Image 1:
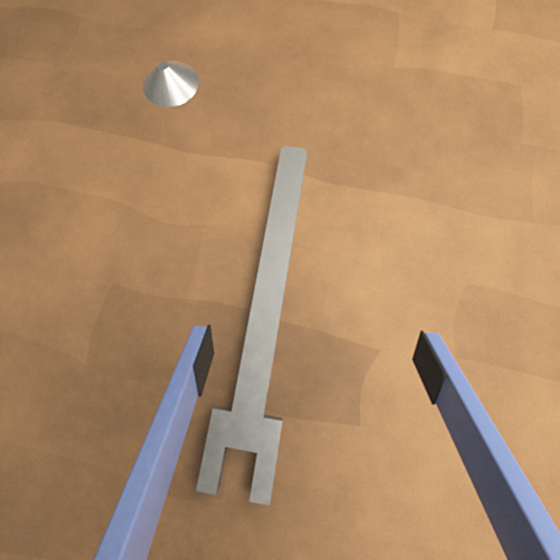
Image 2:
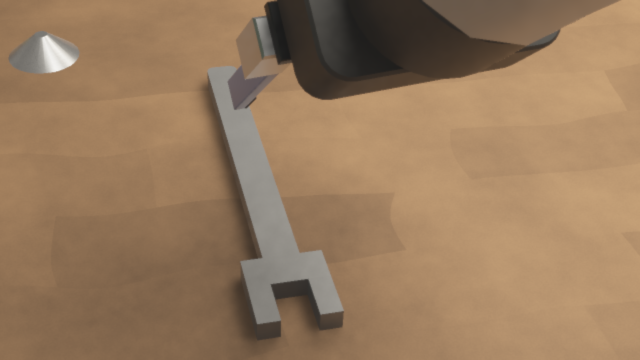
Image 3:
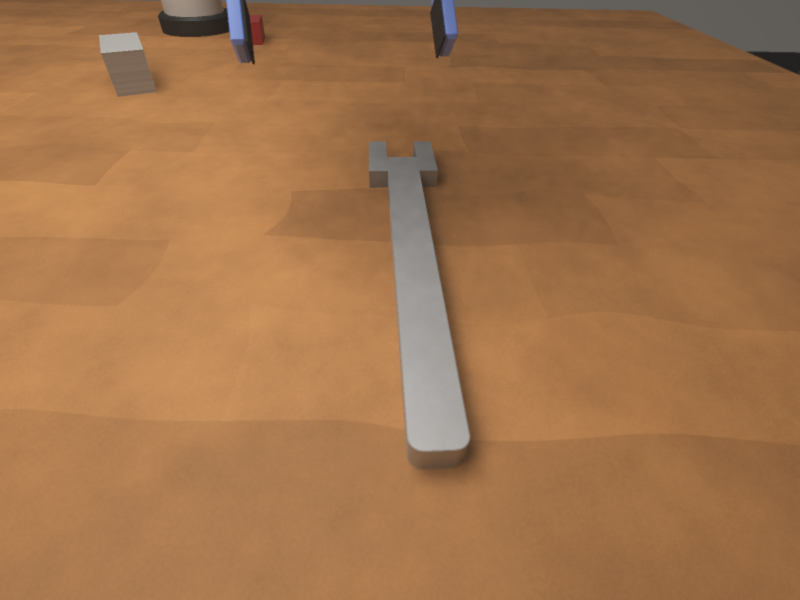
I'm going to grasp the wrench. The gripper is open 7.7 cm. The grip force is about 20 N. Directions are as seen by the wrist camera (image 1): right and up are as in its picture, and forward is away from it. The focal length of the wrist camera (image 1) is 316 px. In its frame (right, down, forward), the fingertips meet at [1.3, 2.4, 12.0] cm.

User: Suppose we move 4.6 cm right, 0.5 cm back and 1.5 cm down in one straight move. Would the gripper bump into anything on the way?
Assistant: No

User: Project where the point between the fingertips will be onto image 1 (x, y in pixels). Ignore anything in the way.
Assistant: [440, 385]

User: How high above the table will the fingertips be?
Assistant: 8.4 cm

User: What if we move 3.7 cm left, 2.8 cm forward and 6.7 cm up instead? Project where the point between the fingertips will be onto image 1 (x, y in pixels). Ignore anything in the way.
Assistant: [228, 187]

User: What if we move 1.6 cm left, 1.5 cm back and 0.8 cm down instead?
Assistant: [269, 375]

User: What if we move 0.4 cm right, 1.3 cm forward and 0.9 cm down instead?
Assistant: [319, 357]
